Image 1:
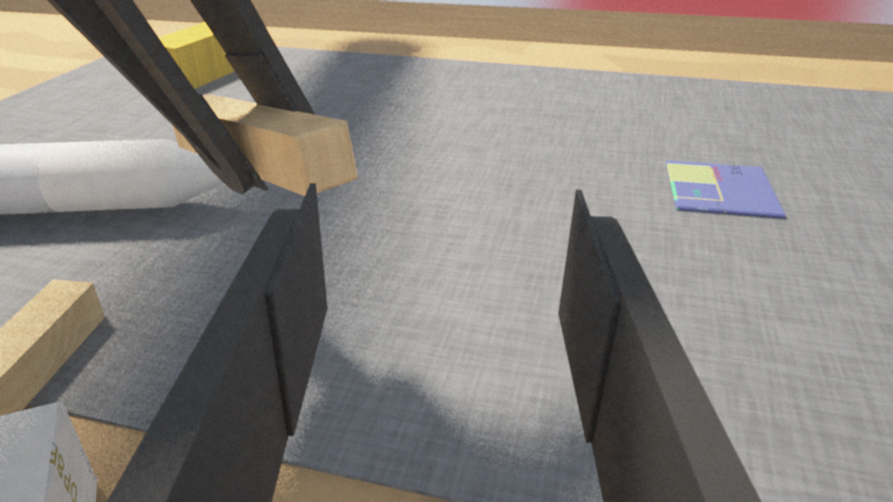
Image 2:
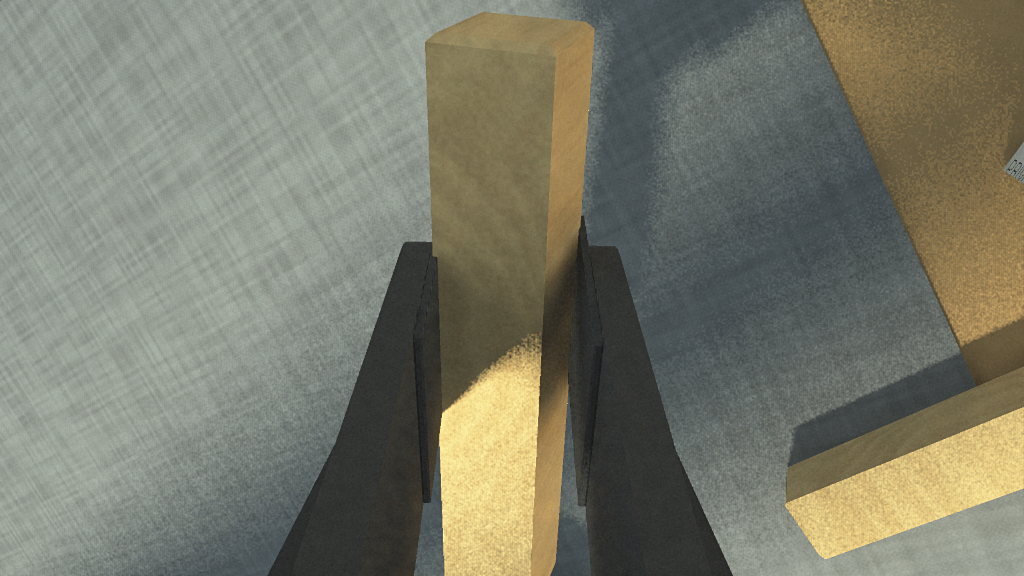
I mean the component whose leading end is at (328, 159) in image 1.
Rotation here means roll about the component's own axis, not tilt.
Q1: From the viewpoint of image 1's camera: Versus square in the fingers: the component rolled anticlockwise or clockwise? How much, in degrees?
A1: Clockwise, 20°
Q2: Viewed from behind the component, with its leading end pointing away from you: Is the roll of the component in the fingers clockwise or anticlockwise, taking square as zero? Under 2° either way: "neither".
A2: Anticlockwise
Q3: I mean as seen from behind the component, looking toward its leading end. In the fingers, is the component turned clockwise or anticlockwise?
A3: Anticlockwise
